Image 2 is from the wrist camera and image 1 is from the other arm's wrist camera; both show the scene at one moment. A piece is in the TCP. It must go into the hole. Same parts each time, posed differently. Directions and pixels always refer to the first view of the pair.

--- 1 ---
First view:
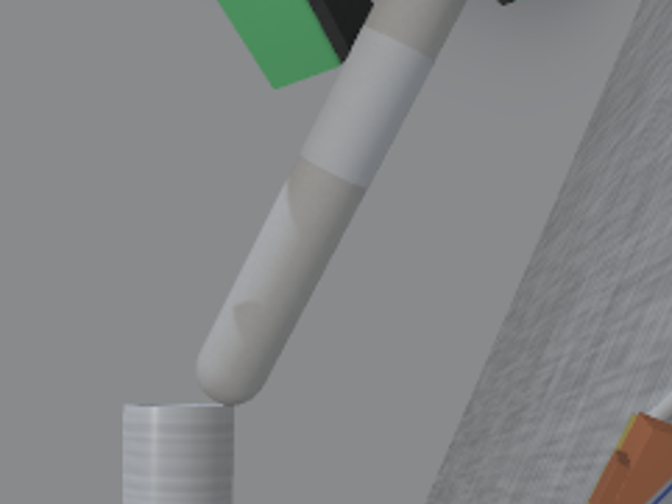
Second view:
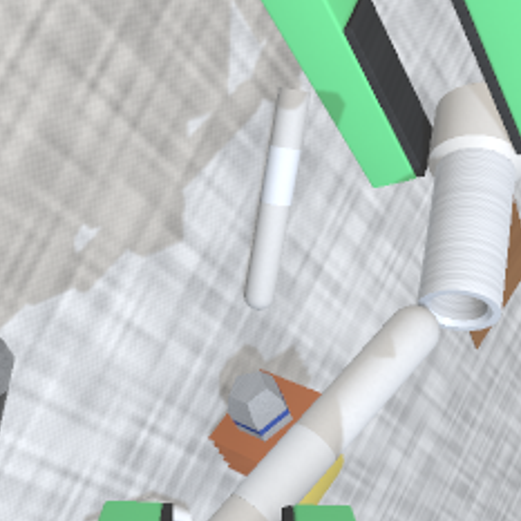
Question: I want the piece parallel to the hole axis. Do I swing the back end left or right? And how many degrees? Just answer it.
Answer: 25° left

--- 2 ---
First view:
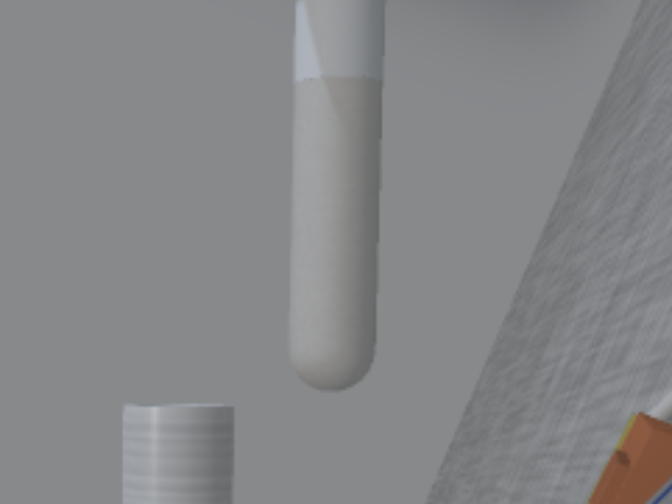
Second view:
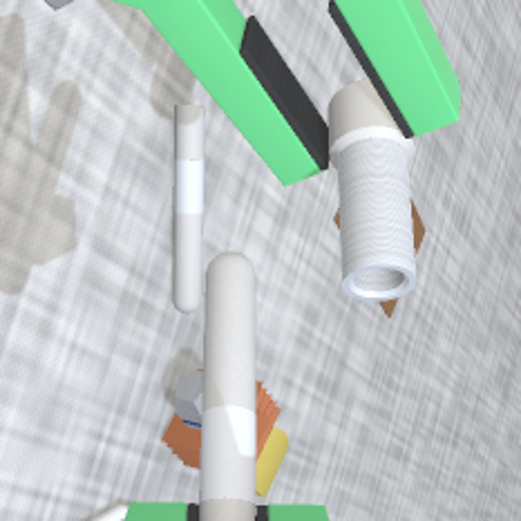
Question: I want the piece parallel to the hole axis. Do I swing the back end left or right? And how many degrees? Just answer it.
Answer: 0°

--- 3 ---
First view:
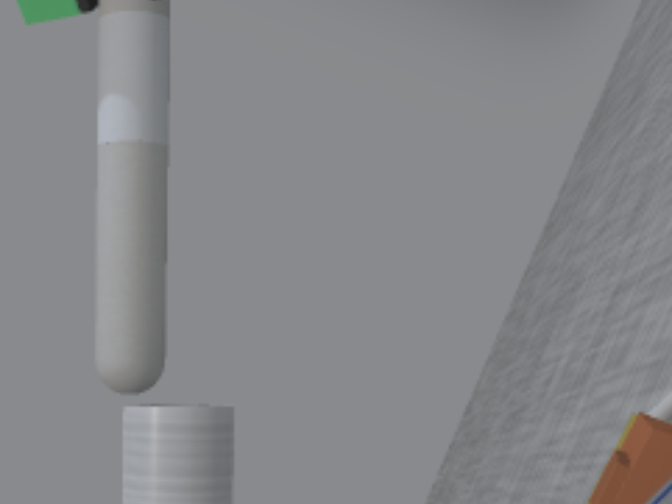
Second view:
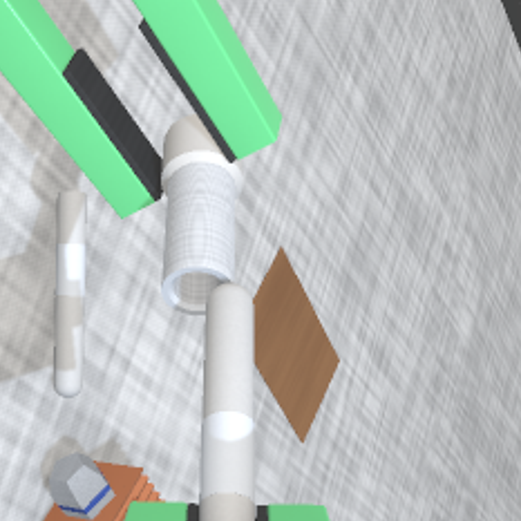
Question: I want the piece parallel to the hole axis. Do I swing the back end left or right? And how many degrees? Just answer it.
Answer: 0°

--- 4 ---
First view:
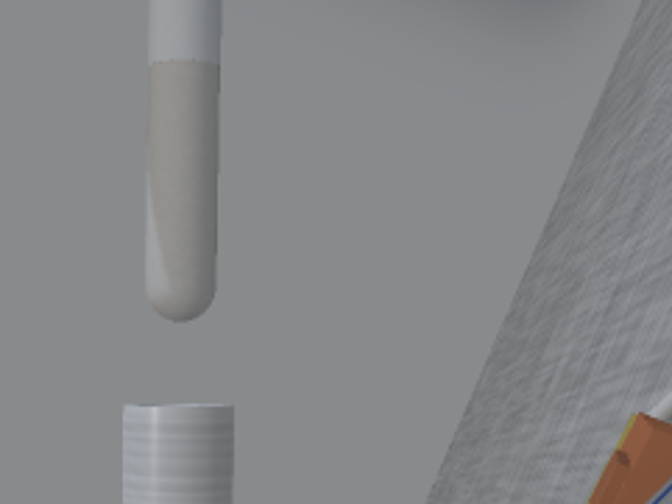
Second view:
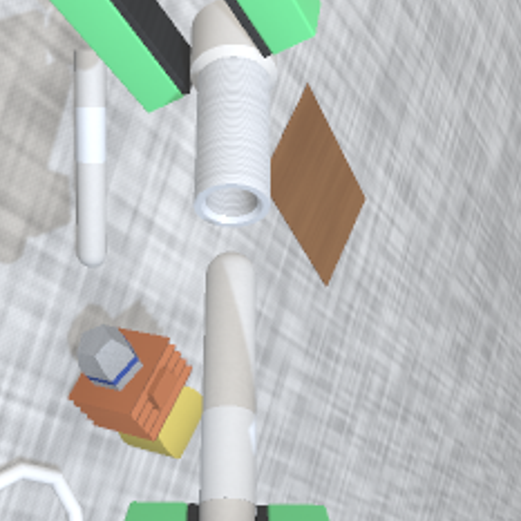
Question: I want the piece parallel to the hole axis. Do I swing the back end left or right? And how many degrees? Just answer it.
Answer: 0°

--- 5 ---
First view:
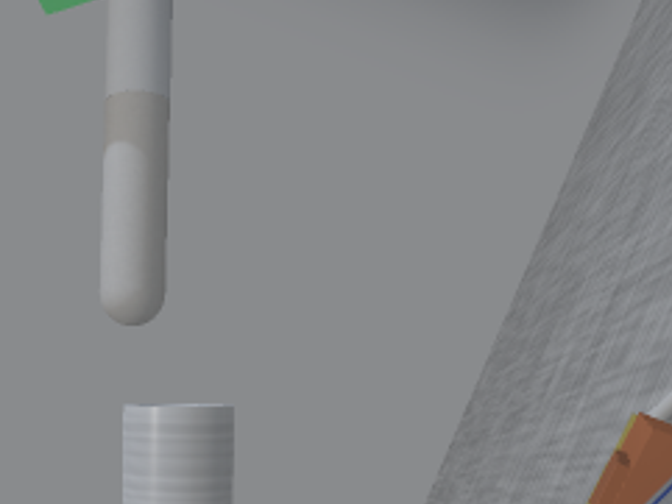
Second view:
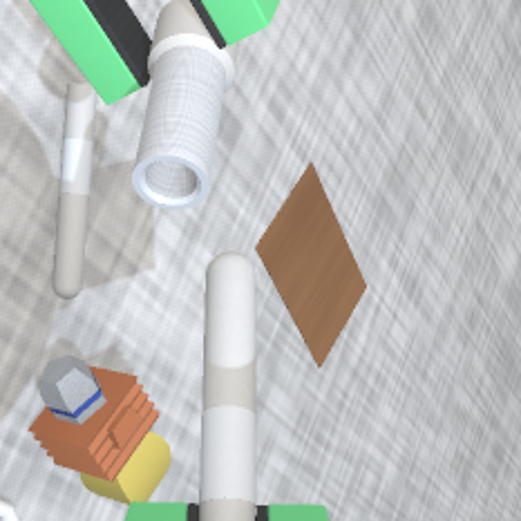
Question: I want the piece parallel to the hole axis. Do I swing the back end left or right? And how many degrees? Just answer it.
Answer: 1° left
